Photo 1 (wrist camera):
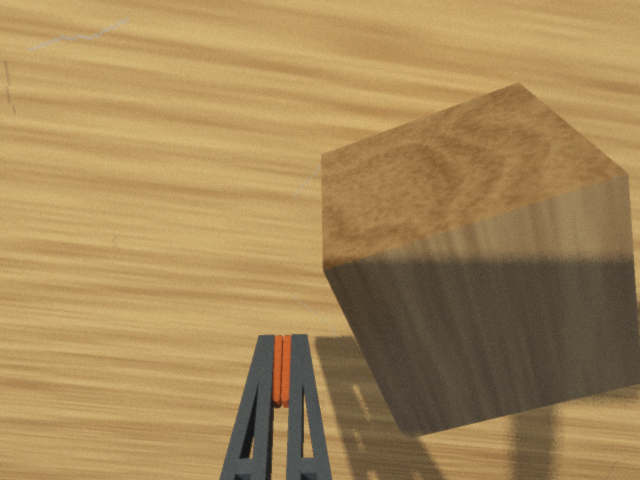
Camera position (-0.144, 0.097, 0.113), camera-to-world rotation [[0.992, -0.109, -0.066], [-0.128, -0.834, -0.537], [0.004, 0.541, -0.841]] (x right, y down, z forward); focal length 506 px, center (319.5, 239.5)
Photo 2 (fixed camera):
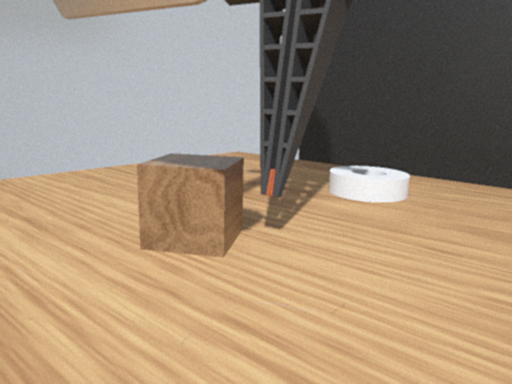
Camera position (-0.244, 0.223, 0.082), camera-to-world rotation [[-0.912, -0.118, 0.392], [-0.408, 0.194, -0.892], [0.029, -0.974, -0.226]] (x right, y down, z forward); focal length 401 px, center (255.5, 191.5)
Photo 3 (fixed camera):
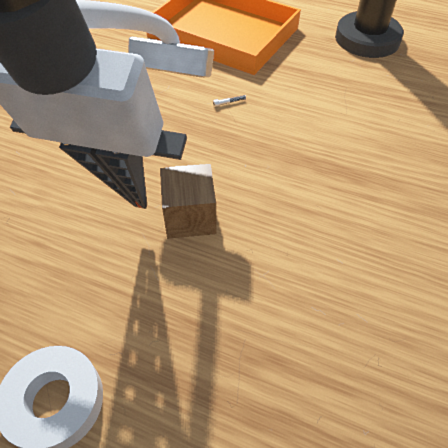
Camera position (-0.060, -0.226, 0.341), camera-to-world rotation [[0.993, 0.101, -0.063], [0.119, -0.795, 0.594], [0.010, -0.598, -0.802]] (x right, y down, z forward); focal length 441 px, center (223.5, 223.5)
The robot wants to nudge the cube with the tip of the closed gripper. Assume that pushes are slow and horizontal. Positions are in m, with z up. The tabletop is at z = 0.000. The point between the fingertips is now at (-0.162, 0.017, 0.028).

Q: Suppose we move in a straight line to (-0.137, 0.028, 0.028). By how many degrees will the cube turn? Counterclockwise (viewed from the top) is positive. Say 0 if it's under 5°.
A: 0

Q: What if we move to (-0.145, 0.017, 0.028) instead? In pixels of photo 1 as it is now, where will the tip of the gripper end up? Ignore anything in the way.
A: (361, 331)

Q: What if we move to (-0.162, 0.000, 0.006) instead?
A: (298, 328)
